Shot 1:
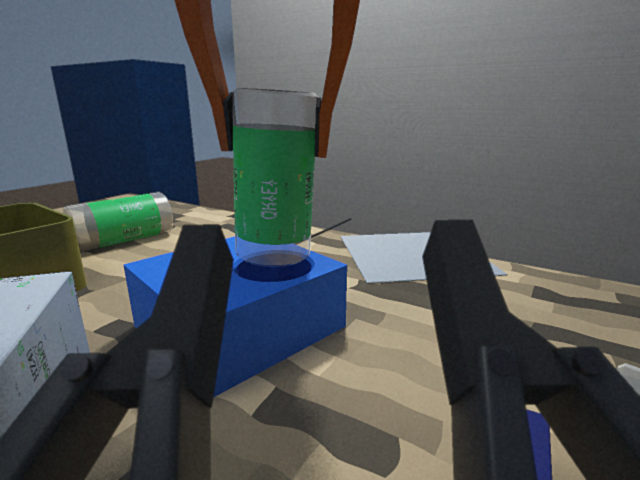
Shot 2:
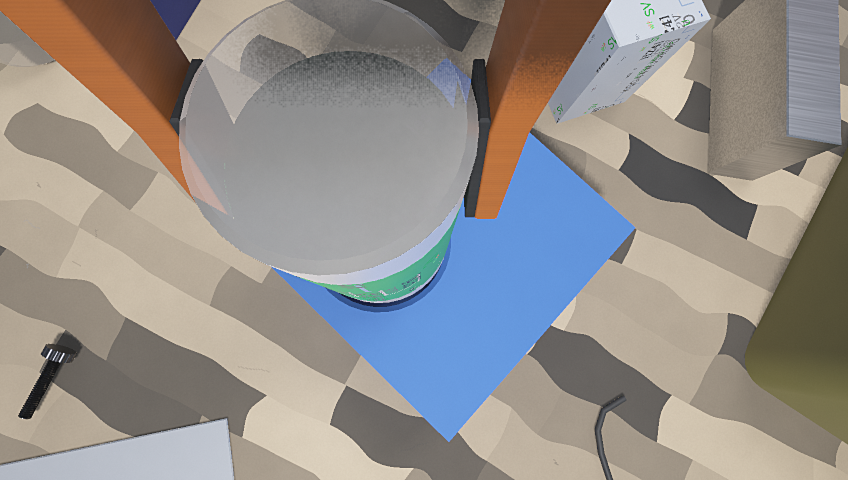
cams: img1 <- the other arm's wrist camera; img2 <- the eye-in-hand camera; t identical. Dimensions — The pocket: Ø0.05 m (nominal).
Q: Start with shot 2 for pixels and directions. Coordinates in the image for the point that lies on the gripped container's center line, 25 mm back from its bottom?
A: (373, 221)
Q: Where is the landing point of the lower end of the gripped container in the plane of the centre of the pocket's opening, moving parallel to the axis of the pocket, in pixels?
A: (381, 239)
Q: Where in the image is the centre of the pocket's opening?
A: (380, 240)
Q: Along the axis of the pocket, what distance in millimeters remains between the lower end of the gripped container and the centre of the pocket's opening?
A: 8 mm
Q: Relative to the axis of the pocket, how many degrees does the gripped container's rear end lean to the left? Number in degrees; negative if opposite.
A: 3
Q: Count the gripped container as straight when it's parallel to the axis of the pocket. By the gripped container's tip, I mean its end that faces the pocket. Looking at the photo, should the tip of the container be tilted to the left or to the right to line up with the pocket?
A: To the left.
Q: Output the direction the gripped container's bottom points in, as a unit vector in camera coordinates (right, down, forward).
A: [0.00, 0.18, 0.98]
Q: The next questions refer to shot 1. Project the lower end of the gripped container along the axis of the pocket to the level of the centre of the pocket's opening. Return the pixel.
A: (273, 264)
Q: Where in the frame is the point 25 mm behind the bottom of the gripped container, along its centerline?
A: (273, 216)
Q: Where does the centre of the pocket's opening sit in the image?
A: (274, 264)
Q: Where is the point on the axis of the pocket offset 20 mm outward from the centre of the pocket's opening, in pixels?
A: (272, 235)
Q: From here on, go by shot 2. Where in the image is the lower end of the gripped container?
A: (380, 235)
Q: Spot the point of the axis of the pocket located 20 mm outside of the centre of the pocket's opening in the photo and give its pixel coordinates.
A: (378, 230)
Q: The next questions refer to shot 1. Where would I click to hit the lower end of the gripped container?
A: (272, 253)
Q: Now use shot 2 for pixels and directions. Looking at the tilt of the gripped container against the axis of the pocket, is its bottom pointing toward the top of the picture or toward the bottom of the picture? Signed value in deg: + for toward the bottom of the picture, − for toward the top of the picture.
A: 0
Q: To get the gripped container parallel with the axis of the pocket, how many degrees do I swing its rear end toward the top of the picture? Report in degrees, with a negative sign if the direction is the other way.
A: 0
